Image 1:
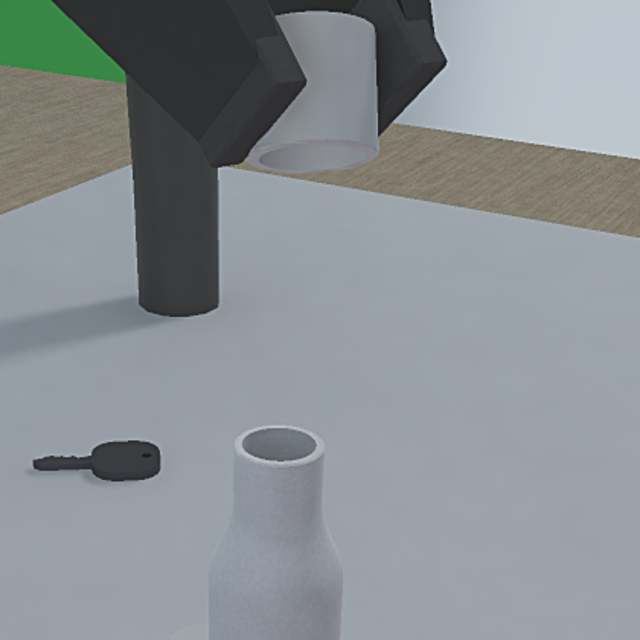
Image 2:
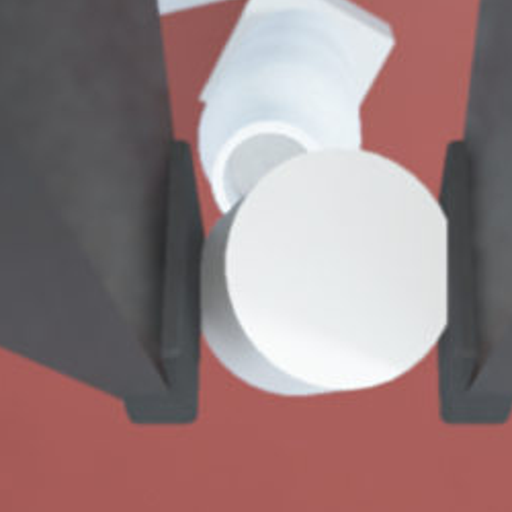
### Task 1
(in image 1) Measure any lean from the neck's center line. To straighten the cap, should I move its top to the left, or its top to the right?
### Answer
Top to the right
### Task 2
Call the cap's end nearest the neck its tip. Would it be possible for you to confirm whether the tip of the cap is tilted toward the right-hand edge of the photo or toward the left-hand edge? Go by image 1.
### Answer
It is tilted toward the right-hand edge.
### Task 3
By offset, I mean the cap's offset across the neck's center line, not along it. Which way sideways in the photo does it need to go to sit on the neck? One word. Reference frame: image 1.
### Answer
left
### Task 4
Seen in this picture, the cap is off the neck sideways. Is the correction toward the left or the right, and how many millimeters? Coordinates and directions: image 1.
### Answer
Toward the left, 4 mm
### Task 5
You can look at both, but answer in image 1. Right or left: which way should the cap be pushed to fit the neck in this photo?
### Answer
It should be pushed to the left.
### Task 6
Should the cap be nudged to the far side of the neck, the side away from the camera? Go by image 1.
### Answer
No
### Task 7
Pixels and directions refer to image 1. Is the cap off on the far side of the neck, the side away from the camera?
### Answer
Yes
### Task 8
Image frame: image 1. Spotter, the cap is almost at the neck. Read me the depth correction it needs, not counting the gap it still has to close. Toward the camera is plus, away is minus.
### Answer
+3 mm
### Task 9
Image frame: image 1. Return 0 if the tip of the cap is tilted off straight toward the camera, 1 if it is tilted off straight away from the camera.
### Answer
0
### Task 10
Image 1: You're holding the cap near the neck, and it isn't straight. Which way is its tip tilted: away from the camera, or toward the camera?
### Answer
toward
